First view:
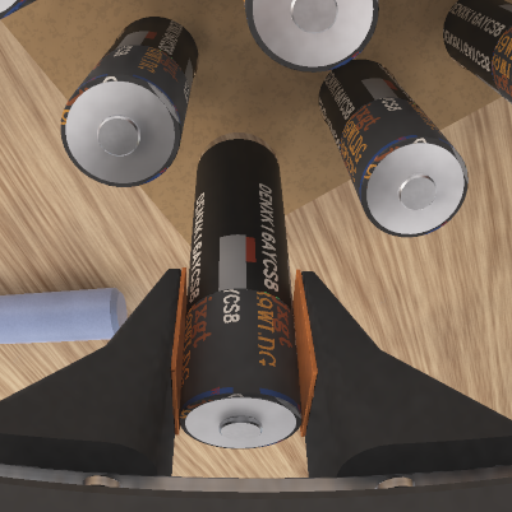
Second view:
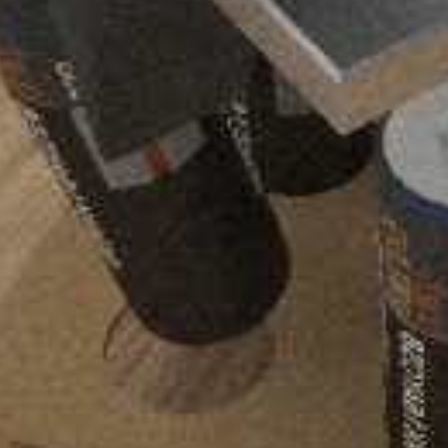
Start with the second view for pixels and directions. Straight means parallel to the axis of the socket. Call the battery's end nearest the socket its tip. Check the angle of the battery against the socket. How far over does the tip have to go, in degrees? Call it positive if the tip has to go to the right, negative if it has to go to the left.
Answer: -10.1°
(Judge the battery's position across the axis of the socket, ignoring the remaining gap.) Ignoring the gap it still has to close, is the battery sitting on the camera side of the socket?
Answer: No
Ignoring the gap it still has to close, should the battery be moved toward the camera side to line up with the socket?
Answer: Yes
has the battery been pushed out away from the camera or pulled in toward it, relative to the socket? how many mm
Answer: pushed out away from the camera, 2 mm
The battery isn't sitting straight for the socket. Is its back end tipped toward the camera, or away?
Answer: Toward
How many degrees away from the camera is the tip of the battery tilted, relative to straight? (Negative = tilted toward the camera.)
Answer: 4.5°
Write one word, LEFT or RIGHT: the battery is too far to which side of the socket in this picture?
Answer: RIGHT
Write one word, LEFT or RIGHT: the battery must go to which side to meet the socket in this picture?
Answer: LEFT
